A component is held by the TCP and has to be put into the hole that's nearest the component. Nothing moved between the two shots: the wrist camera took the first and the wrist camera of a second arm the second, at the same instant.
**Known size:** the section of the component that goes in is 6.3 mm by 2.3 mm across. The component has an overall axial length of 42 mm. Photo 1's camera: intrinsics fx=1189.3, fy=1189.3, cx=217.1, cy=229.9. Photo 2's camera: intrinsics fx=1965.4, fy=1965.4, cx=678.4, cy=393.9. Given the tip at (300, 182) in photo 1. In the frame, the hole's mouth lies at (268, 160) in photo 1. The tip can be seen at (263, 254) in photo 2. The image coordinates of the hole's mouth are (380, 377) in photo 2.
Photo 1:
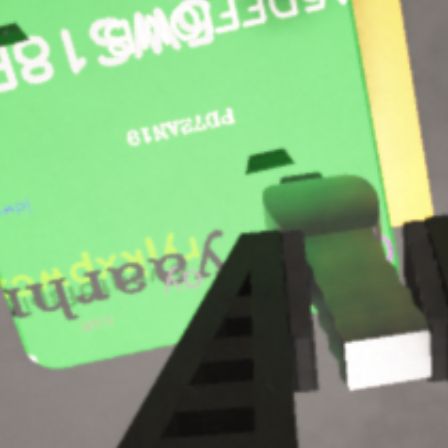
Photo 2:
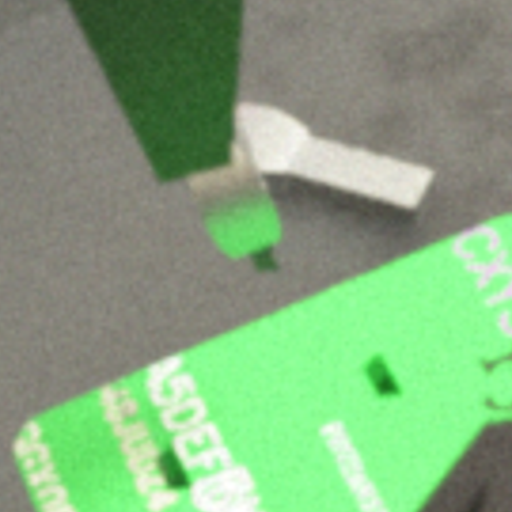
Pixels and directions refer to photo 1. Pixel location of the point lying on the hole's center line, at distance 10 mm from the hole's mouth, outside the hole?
(275, 193)

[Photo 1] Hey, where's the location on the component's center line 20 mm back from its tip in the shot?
(336, 253)

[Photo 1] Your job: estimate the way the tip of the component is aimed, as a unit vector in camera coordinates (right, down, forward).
[-0.11, -0.39, 0.92]

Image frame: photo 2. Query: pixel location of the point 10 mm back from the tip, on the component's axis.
(232, 189)

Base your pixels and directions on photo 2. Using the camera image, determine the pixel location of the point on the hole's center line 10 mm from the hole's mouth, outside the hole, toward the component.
(366, 325)

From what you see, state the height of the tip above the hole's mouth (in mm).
23.7 mm

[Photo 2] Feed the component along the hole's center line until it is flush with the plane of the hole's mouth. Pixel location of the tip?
(306, 384)

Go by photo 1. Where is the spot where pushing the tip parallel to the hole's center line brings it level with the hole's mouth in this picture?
(281, 103)

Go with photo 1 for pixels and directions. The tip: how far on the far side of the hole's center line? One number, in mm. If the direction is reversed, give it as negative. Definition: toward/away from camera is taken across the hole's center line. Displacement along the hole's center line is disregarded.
-7.7

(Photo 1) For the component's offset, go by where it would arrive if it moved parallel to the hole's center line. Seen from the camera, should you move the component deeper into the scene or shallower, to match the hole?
Deeper

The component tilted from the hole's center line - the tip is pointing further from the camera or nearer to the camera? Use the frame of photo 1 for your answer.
further

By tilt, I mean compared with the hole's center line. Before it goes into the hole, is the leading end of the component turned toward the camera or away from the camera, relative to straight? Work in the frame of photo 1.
away

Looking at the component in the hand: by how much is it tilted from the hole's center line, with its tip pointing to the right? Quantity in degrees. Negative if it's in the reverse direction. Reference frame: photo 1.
-5

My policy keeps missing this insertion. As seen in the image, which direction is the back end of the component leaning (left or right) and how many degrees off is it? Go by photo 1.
Right, 5 degrees

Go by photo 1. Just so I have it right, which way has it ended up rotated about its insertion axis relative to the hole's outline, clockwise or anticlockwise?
Clockwise

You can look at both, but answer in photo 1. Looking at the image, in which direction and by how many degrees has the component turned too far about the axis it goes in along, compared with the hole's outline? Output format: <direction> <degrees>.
clockwise 7
